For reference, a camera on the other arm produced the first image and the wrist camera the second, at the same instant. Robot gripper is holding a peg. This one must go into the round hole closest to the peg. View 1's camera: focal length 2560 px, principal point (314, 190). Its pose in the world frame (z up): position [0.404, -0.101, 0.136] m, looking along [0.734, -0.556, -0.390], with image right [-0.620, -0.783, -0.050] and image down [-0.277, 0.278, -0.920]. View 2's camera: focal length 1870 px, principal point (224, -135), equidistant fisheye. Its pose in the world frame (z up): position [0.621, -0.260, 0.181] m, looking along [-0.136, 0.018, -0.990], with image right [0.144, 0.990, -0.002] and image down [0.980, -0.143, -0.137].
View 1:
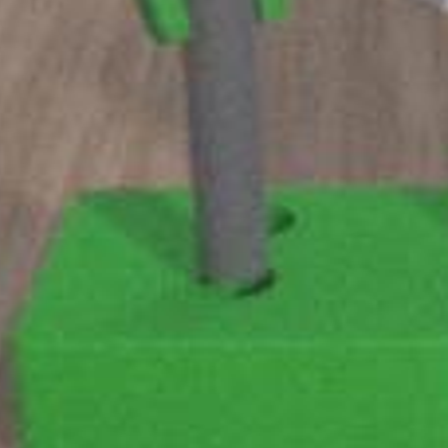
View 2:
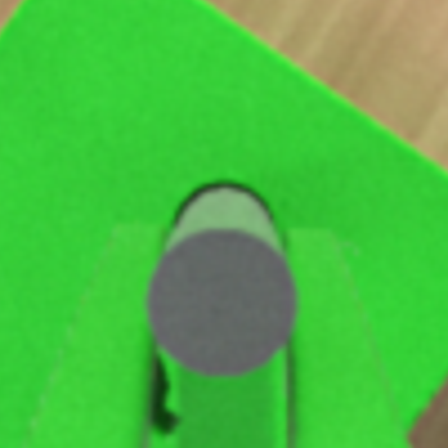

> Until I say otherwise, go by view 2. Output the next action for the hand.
It's lined up and straight, so guide it straight in.
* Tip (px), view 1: (234, 266)
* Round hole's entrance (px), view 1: (236, 281)
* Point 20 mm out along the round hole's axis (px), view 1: (226, 127)
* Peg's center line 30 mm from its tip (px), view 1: (218, 31)
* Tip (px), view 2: (225, 236)
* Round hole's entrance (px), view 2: (223, 232)
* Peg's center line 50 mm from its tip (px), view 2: (223, 281)
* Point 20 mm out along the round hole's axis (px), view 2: (223, 246)
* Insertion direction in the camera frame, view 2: [0.00, 0.14, 0.99]
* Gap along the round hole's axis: 1.9 mm
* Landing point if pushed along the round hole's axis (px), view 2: (225, 234)
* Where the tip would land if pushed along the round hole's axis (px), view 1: (235, 280)
